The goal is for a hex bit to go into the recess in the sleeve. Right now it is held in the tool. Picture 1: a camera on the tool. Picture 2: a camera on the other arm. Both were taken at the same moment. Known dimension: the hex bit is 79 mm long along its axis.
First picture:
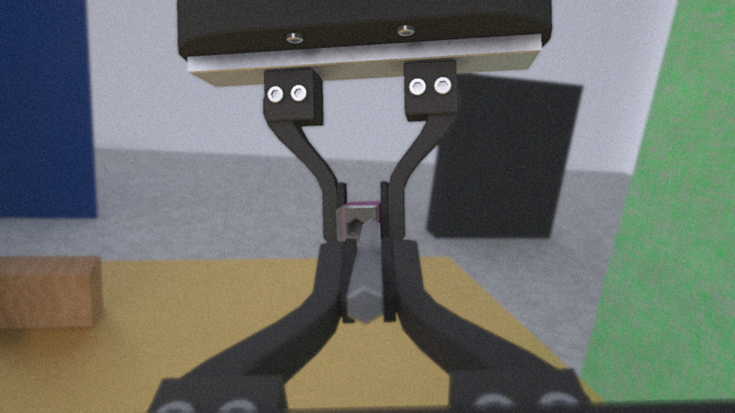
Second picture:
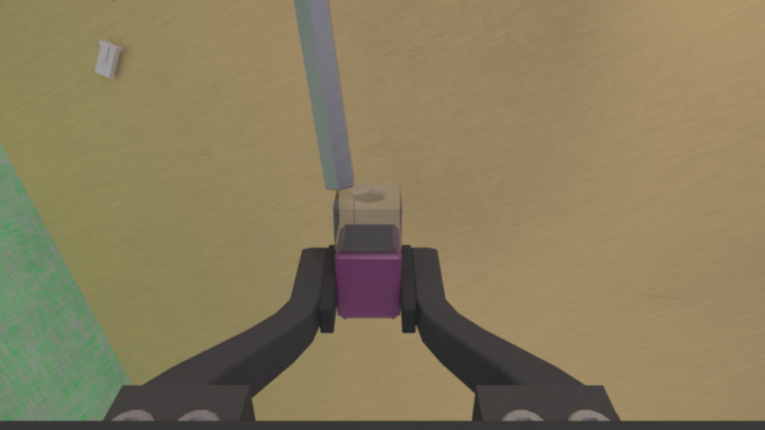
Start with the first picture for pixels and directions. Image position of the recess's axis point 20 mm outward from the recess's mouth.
[344, 240]
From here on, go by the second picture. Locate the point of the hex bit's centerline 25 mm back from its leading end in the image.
[318, 44]
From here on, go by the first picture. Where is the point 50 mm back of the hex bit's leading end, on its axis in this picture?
[368, 264]
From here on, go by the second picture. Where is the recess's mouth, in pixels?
[368, 195]
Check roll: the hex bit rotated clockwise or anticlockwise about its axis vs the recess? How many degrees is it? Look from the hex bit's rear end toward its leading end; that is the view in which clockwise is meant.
0°
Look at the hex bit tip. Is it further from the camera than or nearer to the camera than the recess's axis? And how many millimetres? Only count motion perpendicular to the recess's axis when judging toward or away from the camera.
Nearer, 0.3 mm
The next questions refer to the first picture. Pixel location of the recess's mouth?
[356, 229]
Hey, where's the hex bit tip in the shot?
[371, 228]
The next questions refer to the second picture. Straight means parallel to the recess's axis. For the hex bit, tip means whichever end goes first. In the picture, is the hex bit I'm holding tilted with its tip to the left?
No
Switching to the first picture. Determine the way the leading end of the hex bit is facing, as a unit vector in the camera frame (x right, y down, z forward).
[0.02, -0.10, 0.99]
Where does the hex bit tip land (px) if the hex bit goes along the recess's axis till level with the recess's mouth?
[372, 227]
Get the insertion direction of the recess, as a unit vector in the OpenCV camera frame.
[0.13, -0.11, 0.99]
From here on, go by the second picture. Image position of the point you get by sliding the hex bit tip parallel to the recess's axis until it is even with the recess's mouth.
[340, 196]
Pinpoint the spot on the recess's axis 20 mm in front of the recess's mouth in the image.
[367, 87]
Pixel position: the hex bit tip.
[340, 185]
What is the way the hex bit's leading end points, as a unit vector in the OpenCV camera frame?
[0.11, 0.91, 0.40]
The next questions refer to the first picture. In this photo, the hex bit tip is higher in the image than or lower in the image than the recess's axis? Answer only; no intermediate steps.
Higher
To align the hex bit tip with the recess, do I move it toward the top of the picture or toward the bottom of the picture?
Down
